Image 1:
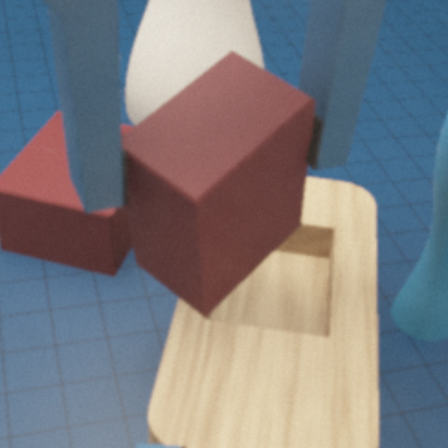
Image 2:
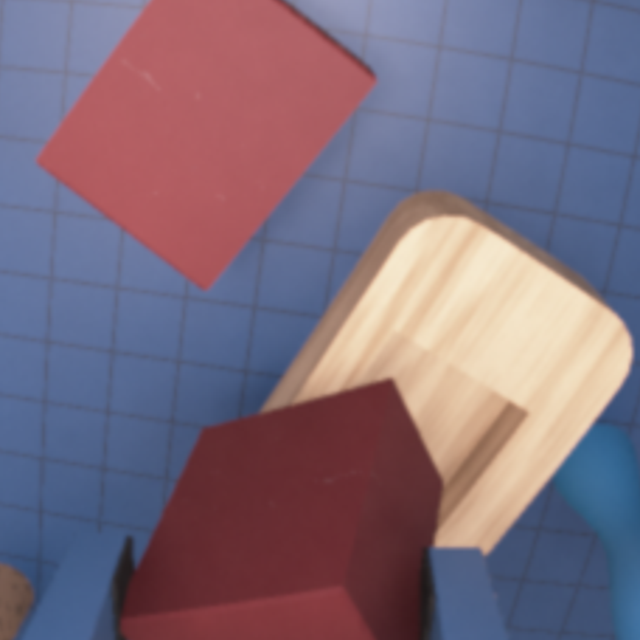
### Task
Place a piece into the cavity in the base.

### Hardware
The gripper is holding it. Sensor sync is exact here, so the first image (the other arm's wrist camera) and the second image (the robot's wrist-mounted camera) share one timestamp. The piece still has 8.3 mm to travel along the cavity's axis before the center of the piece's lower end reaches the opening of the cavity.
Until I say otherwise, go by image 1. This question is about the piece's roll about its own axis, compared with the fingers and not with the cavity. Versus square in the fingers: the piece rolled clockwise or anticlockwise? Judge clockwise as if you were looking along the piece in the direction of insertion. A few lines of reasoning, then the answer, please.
Across its leading end, its midline runs from [188, 222] to [253, 270]
Square in the fingers, that would run from [205, 213] to [236, 280]
So it's rolled about 27° anticlockwise
So: anticlockwise
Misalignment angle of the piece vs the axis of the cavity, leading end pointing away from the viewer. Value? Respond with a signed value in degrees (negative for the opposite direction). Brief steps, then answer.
If it were straight, the piece would be seen about 50° from end-on
It's seen about 34° from end-on
Its back end leans 50 - 34 = 16° toward the viewer, so its leading end points away from the viewer
So: 16
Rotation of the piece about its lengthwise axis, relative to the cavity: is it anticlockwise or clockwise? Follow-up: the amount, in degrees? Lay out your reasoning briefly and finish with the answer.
Across its leading end, its midline runs from [188, 222] to [253, 270]
Matched to the cavity, that would run from [177, 241] to [263, 250]
So it's rolled about 34° clockwise
So: clockwise, 34°
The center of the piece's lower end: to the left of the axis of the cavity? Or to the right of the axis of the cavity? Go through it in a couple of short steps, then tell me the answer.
Leading end at [220, 245], cavity at [275, 270]
Gap along the axis ≈ 8.3 mm
Pushed straight in, it lands at [218, 267]
Its miss has a component of 57.0 px to the left
Scale that way ≈ 3.36 px/mm
Offset = 57.0 / 3.36 = 17.0 mm
So: left
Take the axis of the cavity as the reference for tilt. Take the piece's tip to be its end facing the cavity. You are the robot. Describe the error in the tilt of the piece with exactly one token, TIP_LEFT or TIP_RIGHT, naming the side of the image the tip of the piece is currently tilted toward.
TIP_RIGHT
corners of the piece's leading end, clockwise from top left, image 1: [140, 265], [233, 182], [298, 226], [205, 316]
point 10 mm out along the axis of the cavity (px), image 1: [279, 244]
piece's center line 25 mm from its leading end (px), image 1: [218, 192]
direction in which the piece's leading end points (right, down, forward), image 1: [0.01, 0.54, 0.84]
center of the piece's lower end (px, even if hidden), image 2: [322, 453]
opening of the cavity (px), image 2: [396, 465]
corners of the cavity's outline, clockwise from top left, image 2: [394, 329], [530, 412], [396, 582], [265, 513]
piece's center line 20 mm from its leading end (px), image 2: [301, 523]
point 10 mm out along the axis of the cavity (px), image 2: [399, 488]
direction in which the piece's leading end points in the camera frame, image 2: [0.28, -0.53, 0.80]
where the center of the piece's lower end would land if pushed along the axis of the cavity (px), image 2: [322, 434]
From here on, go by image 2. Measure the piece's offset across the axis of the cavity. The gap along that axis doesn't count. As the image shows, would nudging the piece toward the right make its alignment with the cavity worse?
No
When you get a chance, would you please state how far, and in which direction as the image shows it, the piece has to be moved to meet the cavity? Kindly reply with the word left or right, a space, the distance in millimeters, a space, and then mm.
right 14.8 mm
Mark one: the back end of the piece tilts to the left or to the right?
left
